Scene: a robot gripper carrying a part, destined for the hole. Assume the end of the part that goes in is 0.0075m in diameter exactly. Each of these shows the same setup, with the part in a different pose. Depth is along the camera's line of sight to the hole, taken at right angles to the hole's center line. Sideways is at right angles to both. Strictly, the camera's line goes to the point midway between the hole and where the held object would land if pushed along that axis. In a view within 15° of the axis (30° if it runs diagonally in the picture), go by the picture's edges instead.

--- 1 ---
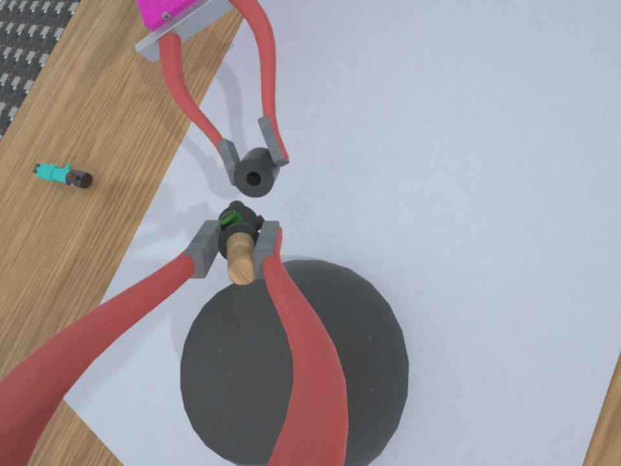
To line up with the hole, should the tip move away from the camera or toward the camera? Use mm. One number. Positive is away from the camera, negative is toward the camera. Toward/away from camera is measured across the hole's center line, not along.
-4.0

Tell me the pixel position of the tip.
x=236, y=207

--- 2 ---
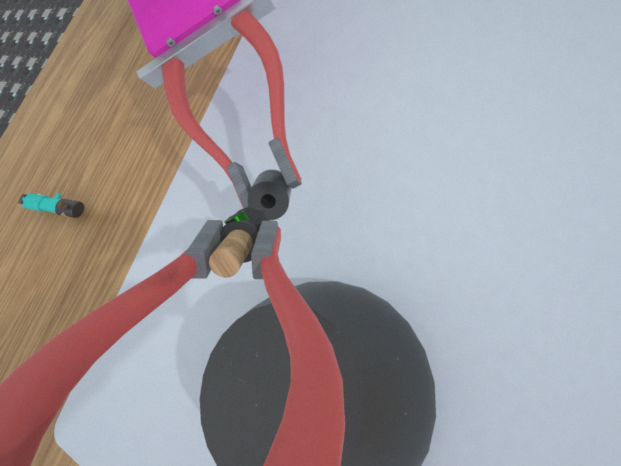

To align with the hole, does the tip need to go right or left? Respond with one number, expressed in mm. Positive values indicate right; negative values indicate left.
2.1

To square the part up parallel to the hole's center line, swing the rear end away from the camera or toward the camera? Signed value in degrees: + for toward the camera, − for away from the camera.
-3

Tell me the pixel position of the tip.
x=258, y=215
